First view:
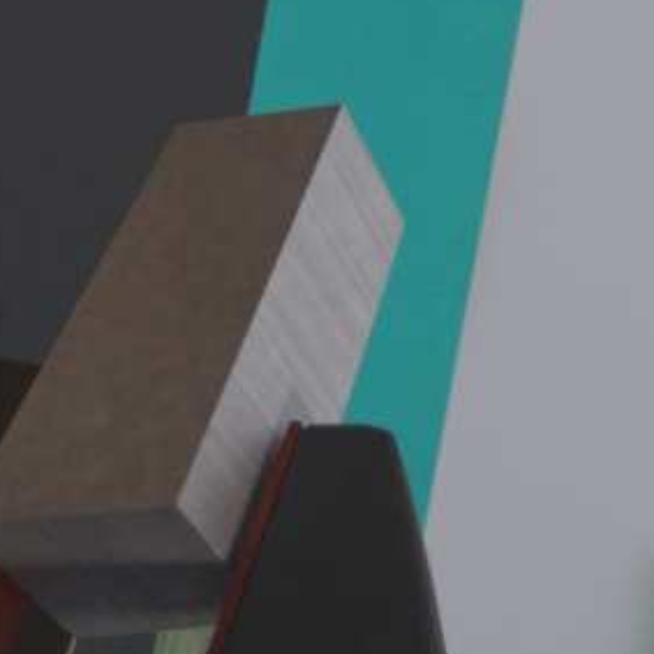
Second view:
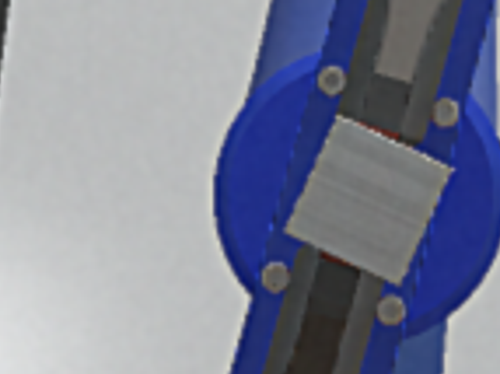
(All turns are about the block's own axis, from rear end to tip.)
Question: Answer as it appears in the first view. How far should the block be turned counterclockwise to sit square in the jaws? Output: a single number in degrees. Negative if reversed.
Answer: -9
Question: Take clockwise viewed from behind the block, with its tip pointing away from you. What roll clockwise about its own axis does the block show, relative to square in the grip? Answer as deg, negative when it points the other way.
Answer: -9
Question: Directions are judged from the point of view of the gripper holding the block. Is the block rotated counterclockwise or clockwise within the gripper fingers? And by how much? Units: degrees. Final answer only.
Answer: 9° counterclockwise
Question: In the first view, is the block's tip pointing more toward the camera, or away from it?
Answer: away
